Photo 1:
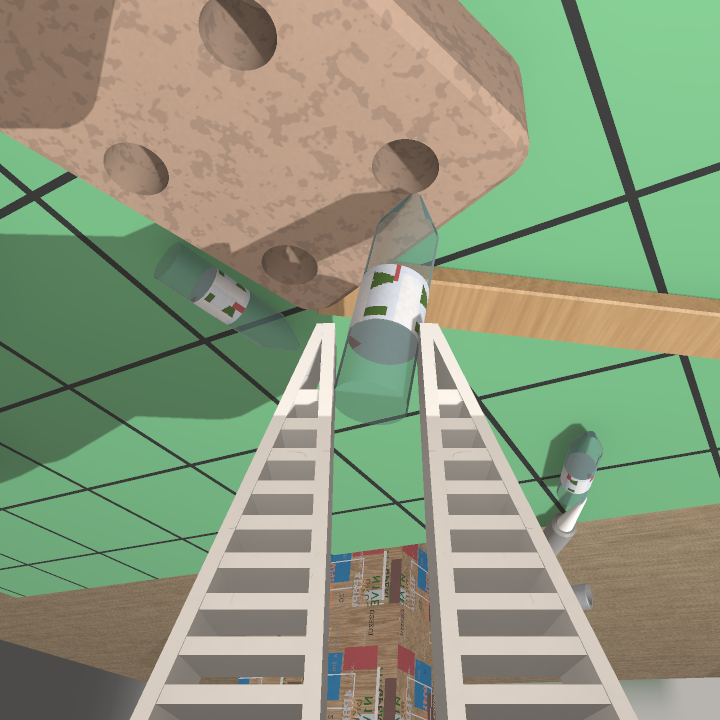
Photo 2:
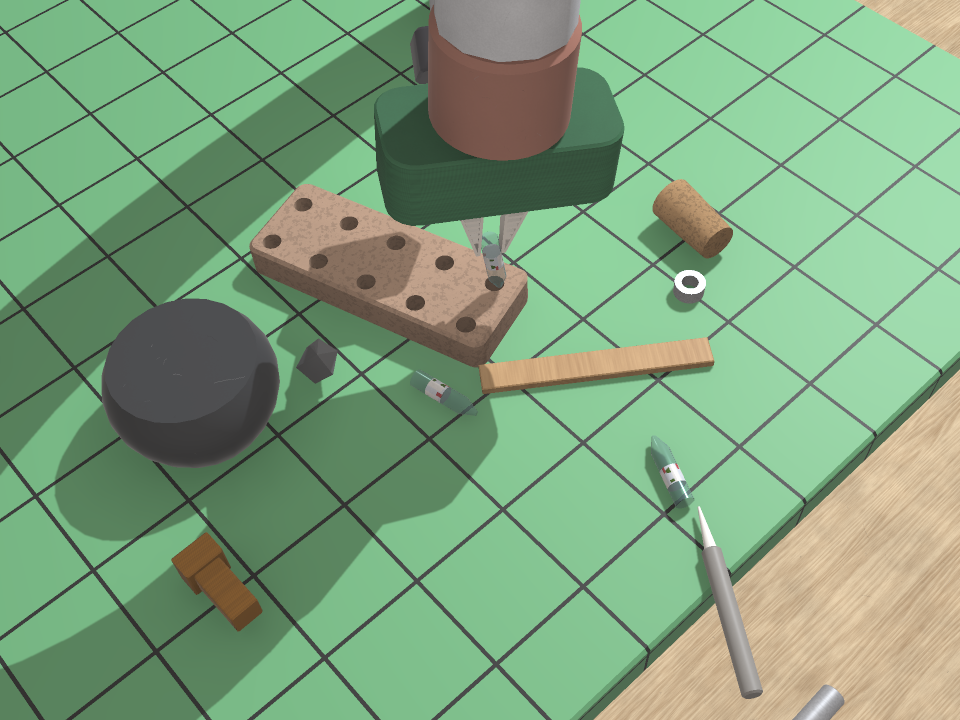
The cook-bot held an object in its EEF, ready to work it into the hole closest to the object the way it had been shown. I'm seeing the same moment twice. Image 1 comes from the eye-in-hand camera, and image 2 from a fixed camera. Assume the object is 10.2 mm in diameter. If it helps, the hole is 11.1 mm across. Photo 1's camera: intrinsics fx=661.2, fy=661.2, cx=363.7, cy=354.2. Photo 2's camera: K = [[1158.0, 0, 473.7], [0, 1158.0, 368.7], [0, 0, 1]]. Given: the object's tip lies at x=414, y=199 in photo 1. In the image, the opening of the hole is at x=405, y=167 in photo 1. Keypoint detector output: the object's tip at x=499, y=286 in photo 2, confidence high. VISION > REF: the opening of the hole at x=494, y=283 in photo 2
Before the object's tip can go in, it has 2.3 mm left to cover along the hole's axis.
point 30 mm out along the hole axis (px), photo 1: x=397, y=304
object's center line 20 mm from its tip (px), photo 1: x=395, y=284
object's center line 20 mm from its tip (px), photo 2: x=494, y=264
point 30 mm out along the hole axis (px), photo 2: x=493, y=248
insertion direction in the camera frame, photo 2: [0.04, 0.57, 0.82]
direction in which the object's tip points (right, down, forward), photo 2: [0.15, 0.55, 0.82]
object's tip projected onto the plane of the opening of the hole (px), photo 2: x=499, y=288
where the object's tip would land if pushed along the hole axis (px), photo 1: x=415, y=190
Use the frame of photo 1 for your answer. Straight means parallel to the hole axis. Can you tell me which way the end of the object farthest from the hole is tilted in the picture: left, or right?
Left
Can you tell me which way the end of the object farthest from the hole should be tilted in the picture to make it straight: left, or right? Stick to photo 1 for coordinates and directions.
Right
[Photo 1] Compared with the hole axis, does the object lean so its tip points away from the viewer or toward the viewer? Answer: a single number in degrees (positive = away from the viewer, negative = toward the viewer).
+0.5
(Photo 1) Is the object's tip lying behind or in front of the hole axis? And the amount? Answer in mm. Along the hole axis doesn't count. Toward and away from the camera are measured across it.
behind, 4.5 mm
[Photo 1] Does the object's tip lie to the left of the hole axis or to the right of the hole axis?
right
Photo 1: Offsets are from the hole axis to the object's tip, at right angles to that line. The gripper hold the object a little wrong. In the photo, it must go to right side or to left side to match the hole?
Left side
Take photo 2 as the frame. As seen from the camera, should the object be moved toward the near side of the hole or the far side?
far
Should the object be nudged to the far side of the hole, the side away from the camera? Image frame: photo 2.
Yes
